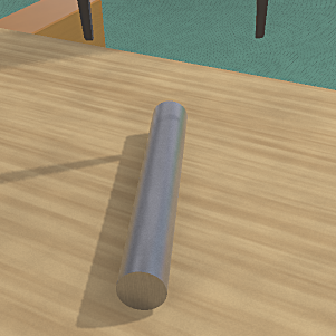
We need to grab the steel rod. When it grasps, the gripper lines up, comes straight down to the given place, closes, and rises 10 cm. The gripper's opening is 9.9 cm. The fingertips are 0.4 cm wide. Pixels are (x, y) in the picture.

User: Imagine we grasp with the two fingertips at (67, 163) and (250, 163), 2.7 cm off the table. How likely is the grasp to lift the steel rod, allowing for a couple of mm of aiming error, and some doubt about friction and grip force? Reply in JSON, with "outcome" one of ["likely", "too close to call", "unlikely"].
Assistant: {"outcome": "unlikely"}
